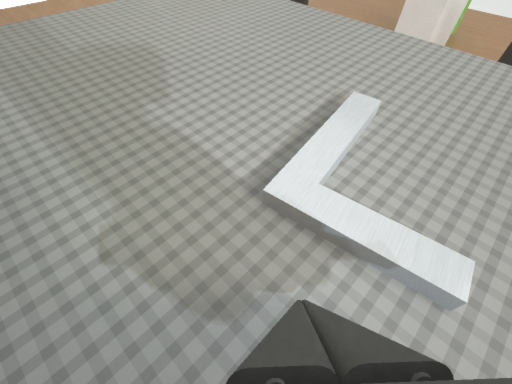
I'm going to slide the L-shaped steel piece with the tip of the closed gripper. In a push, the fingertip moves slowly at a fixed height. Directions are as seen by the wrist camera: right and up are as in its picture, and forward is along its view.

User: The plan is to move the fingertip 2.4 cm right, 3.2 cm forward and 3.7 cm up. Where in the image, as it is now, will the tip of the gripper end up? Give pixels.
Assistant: (335, 212)

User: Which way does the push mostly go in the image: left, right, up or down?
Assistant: up

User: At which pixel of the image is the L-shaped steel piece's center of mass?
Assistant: (344, 174)

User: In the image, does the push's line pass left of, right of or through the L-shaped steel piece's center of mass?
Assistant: Through it

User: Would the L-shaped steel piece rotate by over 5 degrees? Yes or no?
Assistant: No

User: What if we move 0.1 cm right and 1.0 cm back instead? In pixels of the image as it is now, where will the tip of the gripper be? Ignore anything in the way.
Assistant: (308, 314)

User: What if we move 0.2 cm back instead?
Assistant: (301, 306)

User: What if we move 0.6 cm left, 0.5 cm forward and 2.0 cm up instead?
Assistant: (286, 254)

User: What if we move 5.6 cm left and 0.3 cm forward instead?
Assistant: (174, 301)

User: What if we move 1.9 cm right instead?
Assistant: (344, 304)
